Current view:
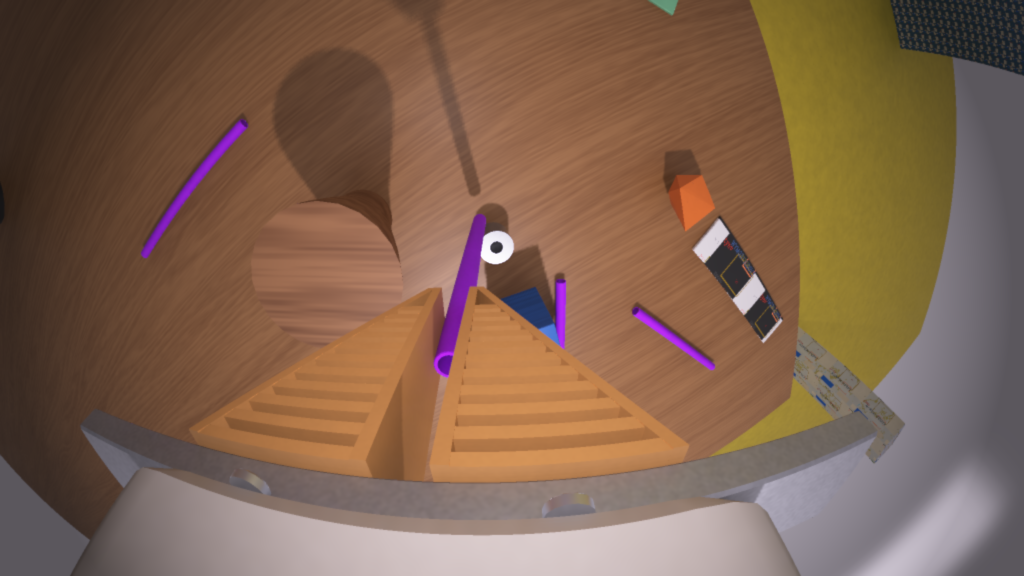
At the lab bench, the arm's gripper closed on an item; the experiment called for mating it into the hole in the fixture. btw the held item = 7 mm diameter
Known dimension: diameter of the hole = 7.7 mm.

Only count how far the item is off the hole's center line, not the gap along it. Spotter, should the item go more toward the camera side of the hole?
No
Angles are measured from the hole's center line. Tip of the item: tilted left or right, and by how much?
Right by 7°
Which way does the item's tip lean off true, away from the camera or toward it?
Away
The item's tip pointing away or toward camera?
away
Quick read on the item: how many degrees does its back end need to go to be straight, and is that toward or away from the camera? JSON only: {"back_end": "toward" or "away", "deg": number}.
{"back_end": "away", "deg": 7}
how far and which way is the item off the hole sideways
3.3 mm left
